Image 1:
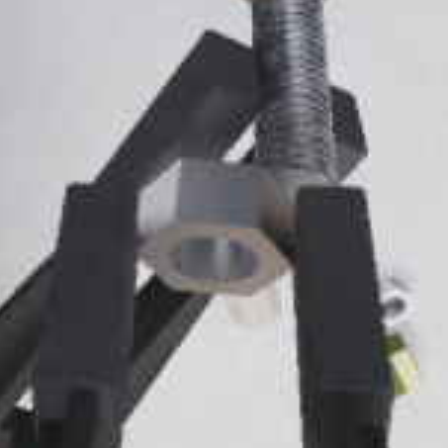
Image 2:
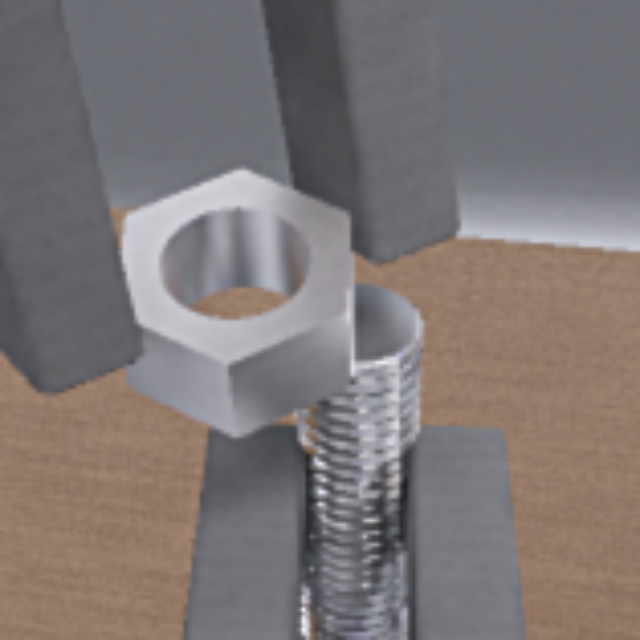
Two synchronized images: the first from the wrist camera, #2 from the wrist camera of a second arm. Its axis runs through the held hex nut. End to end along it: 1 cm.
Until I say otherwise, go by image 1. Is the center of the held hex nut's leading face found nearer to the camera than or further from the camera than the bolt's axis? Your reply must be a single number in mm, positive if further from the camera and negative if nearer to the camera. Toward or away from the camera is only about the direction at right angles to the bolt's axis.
-2.3

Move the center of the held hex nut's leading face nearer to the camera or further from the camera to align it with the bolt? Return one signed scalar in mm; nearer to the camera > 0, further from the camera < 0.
-2.3

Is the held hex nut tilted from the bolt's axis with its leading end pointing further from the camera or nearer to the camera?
Nearer

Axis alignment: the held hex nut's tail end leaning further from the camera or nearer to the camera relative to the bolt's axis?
Further
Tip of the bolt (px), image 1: [296, 196]
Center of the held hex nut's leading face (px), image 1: [220, 197]
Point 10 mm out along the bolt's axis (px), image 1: [299, 254]
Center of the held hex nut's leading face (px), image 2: [243, 340]
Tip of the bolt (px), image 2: [358, 322]
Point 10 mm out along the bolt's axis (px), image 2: [359, 236]
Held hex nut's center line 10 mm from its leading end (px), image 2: [235, 263]
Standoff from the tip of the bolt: 1.6 mm
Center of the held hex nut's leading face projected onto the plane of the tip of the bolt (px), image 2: [244, 353]
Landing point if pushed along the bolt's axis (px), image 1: [220, 188]

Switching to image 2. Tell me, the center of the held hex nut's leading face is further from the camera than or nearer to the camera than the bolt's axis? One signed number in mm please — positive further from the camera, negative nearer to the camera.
-3.8

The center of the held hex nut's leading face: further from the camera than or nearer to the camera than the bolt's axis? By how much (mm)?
3.8 mm nearer

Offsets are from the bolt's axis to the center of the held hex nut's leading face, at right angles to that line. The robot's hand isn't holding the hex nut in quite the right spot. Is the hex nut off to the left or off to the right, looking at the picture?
It's off to the left.

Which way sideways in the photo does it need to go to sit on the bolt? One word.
right
